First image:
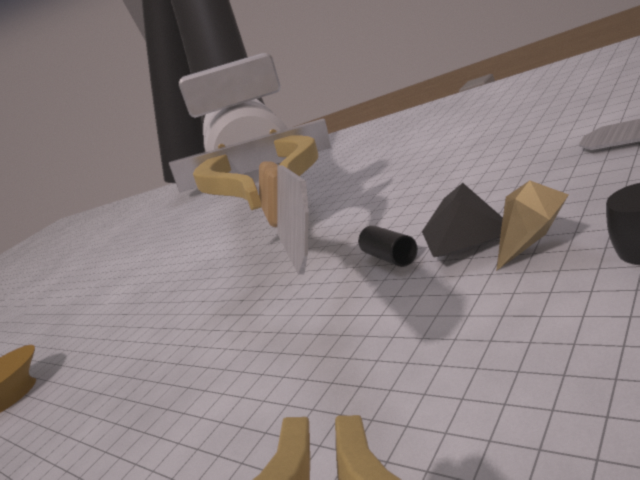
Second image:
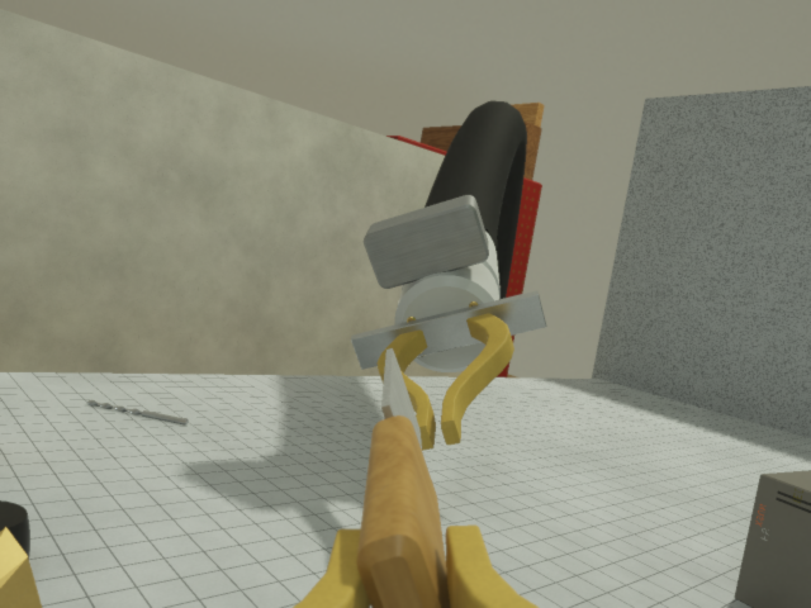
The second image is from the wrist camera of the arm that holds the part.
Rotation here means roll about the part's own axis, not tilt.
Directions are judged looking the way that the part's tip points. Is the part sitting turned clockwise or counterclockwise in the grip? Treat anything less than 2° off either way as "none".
counterclockwise
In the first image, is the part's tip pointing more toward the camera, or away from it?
toward
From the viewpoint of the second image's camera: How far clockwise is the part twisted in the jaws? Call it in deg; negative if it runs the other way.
-17
